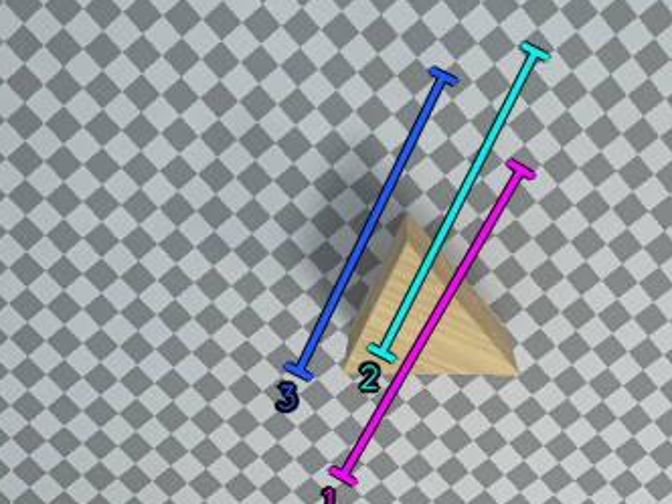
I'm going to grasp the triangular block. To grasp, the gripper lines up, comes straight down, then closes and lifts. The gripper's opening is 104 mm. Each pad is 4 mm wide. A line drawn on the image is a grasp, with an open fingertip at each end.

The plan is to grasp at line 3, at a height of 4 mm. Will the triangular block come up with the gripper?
No
